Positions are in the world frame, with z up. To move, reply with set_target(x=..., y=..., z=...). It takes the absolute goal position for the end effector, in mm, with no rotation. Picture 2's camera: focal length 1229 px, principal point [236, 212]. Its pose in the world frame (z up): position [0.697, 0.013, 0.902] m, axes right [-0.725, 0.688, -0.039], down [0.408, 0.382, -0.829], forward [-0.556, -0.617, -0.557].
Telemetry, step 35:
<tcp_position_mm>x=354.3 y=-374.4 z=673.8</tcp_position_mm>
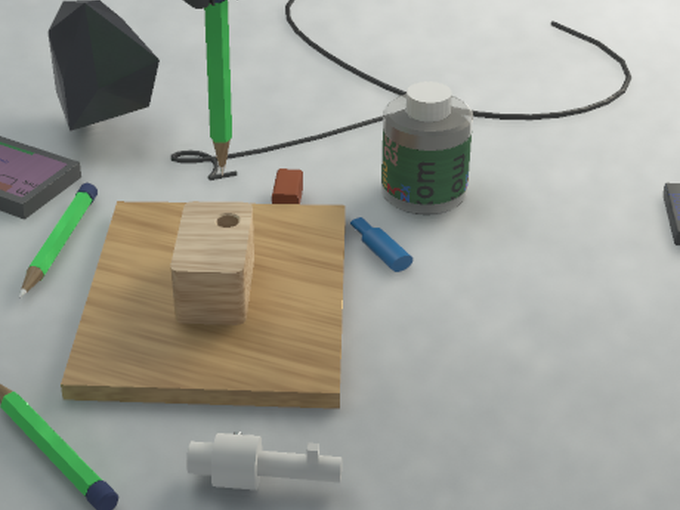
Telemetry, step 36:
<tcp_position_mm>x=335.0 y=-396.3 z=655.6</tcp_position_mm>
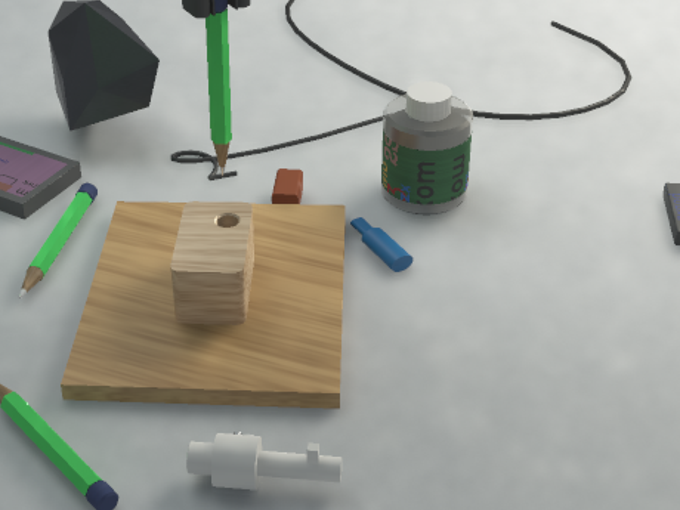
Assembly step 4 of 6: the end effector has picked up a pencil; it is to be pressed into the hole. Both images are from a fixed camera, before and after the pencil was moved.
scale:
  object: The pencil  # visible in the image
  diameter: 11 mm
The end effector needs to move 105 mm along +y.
set_target(x=335.0, y=-291.3, z=655.6)

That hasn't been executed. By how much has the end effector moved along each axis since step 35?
x=-19.3 y=-21.9 z=-18.2

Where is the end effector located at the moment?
x=335.0 y=-396.3 z=655.6
